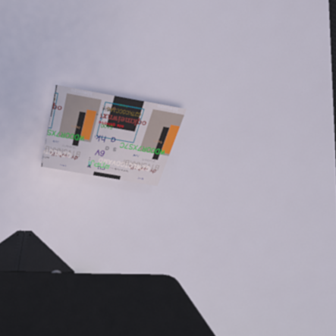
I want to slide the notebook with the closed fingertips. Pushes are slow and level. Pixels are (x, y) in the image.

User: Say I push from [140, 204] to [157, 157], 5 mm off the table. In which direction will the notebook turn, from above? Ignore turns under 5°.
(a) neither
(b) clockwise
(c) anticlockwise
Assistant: c

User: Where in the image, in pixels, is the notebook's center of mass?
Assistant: [109, 138]

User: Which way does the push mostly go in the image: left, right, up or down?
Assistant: up
